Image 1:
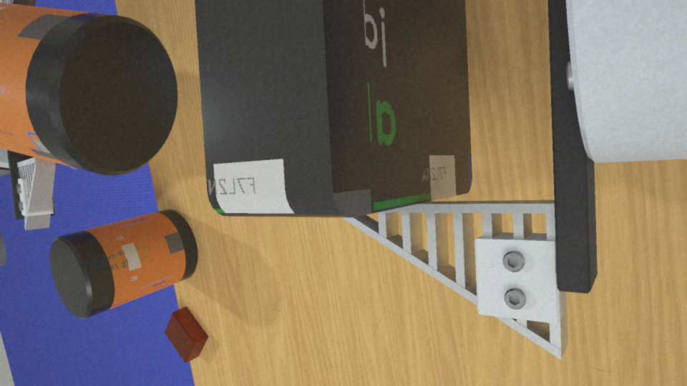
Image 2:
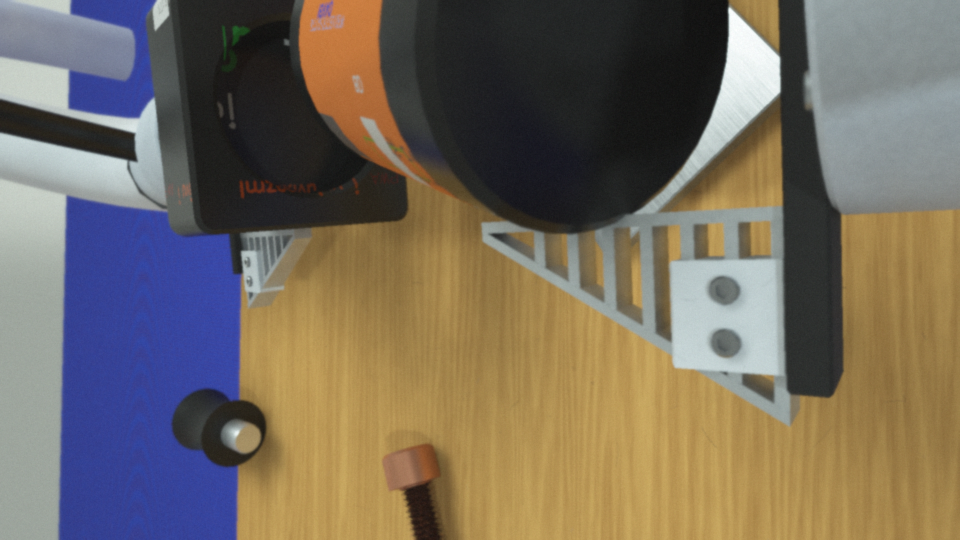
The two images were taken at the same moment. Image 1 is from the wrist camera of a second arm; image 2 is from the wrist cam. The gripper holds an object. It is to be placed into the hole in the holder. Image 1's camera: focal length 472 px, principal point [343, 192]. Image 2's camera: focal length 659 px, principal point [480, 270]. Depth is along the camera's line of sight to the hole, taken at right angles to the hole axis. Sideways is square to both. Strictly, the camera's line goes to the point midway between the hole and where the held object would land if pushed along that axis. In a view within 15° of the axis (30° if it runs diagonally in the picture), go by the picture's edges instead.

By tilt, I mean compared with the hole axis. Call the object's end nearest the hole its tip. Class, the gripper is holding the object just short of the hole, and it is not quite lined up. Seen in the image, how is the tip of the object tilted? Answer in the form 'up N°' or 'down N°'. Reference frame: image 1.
down 17°
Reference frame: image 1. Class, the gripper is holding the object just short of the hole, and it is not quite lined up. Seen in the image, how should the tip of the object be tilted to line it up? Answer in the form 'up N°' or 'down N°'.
up 17°
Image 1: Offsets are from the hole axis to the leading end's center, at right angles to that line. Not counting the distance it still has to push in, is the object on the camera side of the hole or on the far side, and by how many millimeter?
On the camera side, 7 mm.
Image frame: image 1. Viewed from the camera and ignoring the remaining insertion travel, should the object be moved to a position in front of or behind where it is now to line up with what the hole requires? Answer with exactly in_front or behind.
behind
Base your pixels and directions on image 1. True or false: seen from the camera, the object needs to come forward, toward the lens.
False
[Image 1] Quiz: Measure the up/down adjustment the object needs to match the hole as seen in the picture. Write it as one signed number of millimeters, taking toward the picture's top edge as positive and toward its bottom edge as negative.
-2 mm
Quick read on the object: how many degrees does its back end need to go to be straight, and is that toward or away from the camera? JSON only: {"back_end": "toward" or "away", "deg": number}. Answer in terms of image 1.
{"back_end": "away", "deg": 7}
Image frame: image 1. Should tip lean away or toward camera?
toward
